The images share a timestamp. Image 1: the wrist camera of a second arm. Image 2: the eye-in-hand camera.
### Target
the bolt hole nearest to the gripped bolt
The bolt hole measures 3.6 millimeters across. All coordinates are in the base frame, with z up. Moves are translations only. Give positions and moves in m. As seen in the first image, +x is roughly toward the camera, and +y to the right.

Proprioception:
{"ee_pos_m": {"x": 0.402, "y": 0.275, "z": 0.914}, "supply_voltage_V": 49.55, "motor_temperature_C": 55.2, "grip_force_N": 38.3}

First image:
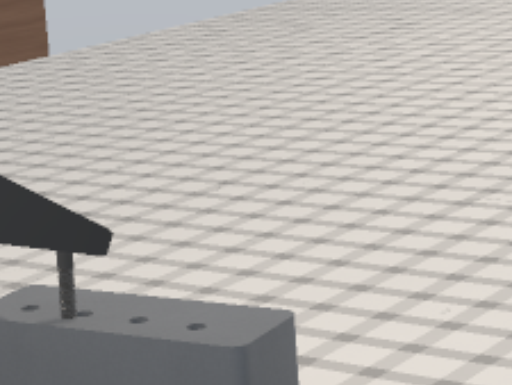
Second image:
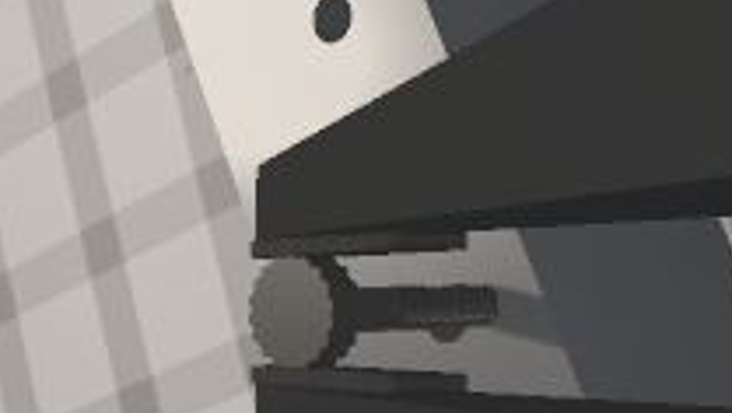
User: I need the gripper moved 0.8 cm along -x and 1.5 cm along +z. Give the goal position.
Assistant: {"x": 0.394, "y": 0.275, "z": 0.929}
